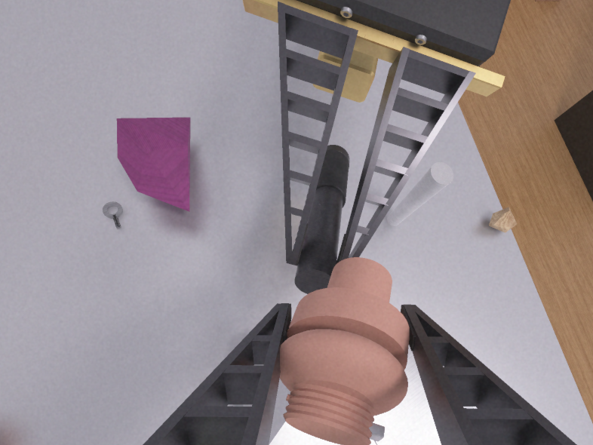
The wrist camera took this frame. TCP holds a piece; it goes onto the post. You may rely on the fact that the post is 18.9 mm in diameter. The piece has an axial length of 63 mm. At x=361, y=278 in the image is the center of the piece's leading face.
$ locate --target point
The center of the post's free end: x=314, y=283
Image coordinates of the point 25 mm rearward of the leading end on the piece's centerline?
x=350, y=327

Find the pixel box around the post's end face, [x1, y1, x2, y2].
[294, 269, 334, 295]

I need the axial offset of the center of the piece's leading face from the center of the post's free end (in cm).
0.64 cm

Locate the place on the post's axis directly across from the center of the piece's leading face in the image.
x=312, y=293

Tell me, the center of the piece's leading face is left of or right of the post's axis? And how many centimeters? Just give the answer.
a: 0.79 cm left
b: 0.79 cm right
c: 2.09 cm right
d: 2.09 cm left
c

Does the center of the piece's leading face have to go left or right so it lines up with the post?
left

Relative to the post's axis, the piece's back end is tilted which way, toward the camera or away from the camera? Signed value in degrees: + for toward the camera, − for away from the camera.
0

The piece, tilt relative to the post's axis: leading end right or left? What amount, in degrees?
right, 8°

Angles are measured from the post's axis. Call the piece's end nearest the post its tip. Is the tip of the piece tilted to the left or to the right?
The tip is tilted to the right.

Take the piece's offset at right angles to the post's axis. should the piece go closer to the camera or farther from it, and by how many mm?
farther from the camera, 13.7 mm

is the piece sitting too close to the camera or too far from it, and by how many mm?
too close to the camera, 13.7 mm
